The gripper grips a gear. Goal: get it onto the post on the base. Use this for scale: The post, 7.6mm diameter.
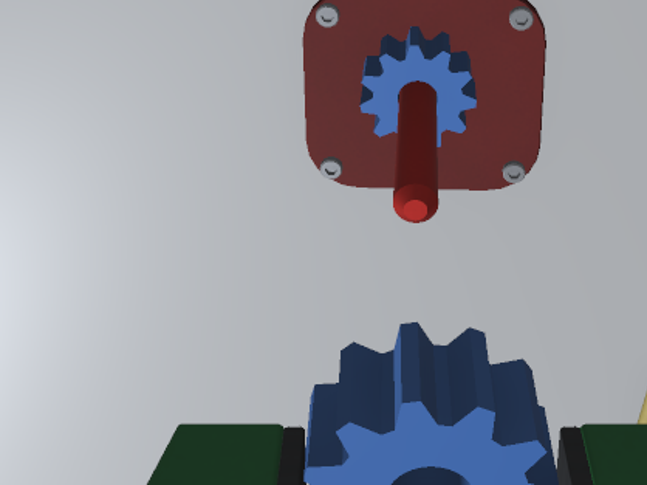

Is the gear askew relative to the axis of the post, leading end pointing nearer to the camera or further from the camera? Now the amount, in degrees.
Nearer, 2°

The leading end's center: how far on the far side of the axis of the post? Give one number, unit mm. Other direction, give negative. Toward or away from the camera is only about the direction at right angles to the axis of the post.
-15.7

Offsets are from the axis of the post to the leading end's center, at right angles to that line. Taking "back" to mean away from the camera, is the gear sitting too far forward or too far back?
too far forward

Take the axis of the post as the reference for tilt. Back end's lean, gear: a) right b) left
a

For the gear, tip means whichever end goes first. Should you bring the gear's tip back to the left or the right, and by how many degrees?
The right, 2°
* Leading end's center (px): (426, 414)
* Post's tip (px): (415, 210)
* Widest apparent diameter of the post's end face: 24 px
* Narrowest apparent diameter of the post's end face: 20 px
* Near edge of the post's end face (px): (415, 199)
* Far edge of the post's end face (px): (415, 220)
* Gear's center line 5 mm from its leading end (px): (428, 458)
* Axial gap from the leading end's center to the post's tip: 55.8 mm
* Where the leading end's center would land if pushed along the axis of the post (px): (426, 125)
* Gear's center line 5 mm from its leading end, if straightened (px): (426, 457)
